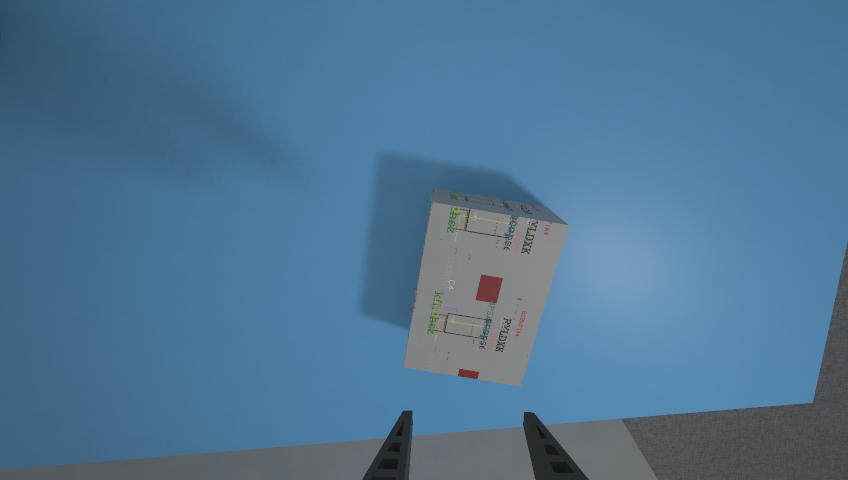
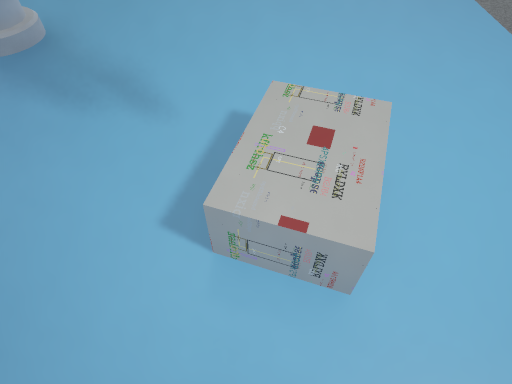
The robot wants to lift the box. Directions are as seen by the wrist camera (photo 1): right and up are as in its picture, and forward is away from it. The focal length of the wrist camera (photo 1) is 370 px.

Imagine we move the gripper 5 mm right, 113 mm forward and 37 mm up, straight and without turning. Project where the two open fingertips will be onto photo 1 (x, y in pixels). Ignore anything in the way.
(424, 286) and (486, 286)

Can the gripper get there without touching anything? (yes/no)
no
